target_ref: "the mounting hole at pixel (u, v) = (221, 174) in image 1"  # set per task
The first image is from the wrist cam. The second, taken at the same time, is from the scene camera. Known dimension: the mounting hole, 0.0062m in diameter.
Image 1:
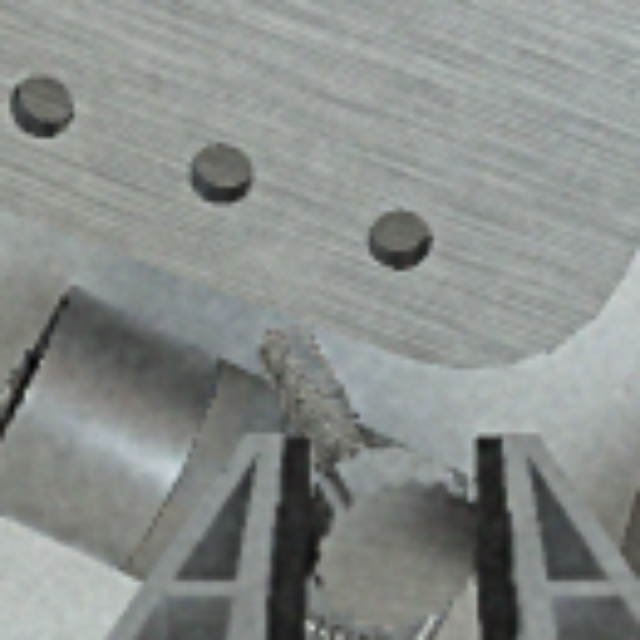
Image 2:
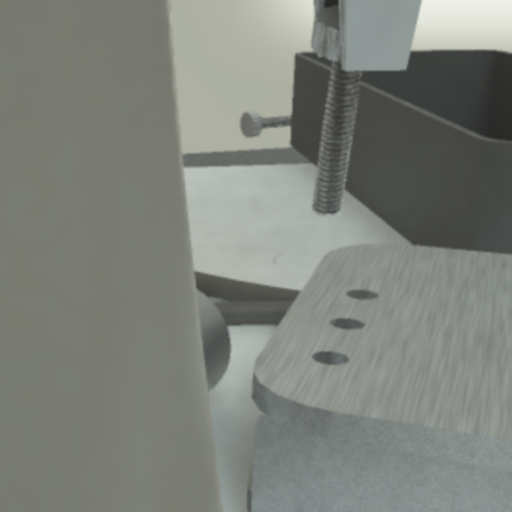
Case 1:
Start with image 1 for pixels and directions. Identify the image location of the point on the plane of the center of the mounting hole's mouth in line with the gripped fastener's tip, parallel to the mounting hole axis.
(298, 241)
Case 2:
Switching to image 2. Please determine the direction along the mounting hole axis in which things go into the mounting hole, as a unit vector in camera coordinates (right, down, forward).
[0.01, 0.96, 0.28]
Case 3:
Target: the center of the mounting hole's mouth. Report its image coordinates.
(347, 323)
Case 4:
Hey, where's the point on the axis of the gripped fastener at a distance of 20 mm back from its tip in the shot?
(341, 103)
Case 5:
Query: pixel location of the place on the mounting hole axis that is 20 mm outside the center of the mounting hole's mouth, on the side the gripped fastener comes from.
(354, 218)
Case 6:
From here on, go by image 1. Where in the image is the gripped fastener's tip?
(285, 348)
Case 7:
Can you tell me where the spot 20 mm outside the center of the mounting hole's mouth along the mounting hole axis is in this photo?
(200, 258)
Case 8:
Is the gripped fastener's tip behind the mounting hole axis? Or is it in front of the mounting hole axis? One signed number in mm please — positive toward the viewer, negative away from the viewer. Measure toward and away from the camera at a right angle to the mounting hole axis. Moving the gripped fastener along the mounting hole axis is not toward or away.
-5.3
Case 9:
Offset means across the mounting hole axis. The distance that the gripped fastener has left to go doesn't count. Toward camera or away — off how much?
5.3 mm away from the camera.
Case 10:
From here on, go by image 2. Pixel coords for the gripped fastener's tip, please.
(326, 210)
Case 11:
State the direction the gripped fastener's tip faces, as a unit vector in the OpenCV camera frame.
[0.02, 0.84, 0.54]
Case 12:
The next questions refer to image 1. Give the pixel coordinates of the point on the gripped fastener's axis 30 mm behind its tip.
(383, 525)
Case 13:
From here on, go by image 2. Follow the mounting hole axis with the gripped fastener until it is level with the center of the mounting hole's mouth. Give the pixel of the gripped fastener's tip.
(317, 337)
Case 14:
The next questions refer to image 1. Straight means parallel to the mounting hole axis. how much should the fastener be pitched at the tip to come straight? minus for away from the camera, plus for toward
+4°
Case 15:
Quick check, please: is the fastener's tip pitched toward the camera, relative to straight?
No
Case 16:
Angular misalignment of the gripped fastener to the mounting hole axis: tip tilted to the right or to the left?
Left
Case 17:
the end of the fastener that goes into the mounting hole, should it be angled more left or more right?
right
